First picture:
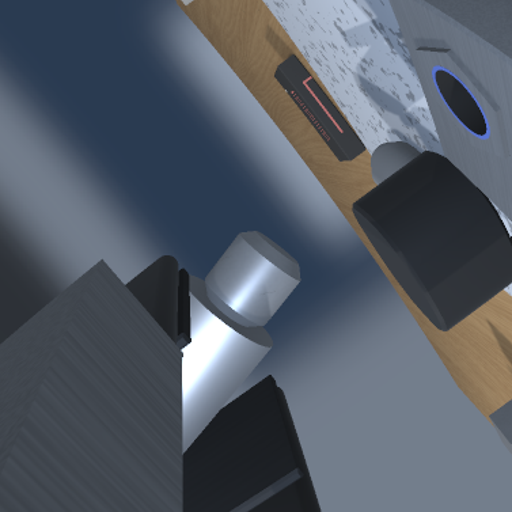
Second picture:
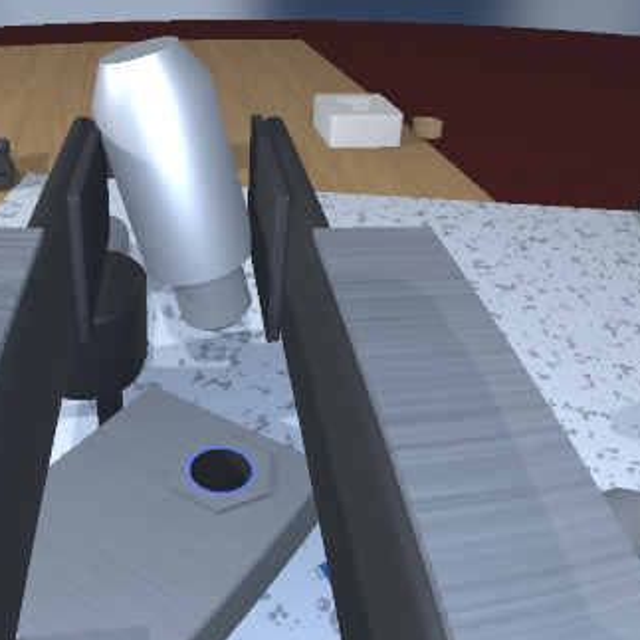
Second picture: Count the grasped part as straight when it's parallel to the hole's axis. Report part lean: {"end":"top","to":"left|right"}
{"end":"top","to":"left"}
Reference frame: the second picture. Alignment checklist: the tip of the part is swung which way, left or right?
right
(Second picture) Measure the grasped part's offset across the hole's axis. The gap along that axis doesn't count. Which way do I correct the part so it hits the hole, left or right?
right
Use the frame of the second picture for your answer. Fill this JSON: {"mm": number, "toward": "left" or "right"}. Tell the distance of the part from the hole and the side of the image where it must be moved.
{"mm": 1.7, "toward": "right"}
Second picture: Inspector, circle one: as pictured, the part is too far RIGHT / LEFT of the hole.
Left
